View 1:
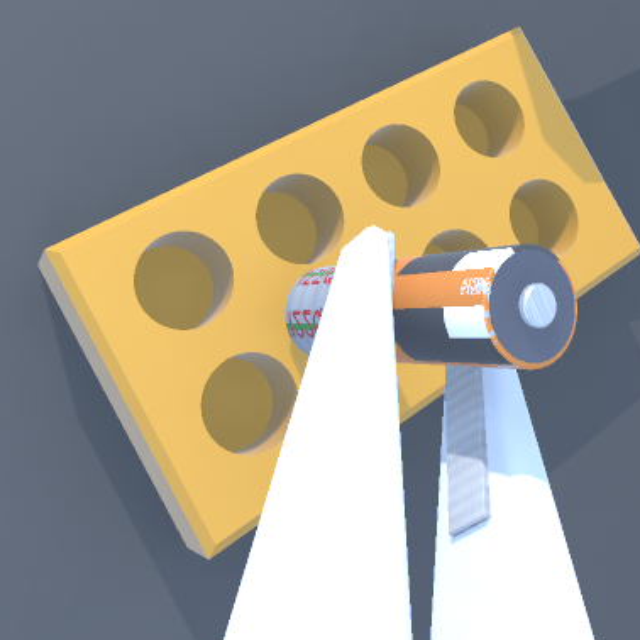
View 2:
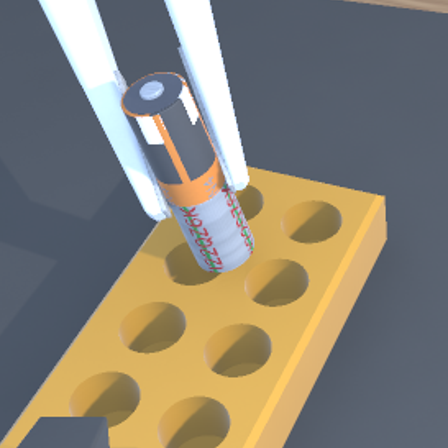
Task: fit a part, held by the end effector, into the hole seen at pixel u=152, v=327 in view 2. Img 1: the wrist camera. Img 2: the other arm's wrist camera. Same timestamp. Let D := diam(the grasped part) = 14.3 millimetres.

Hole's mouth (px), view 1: (459, 271)
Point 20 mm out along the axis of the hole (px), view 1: (519, 253)
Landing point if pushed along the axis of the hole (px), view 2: (226, 254)
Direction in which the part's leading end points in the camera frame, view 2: [0.21, 0.71, 0.68]
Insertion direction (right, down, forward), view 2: [0.03, 0.75, 0.66]
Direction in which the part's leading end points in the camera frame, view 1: [-0.57, 0.16, 0.81]
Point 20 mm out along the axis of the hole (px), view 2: (136, 265)
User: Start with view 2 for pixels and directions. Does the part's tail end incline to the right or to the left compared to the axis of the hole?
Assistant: Left
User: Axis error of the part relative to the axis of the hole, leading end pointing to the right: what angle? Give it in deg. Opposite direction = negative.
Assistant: +10
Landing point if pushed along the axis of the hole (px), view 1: (321, 313)
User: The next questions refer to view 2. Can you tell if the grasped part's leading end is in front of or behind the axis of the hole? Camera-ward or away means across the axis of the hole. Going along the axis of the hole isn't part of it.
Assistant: Behind
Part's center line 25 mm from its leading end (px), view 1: (412, 309)
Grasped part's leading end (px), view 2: (226, 250)
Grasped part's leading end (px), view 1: (324, 312)
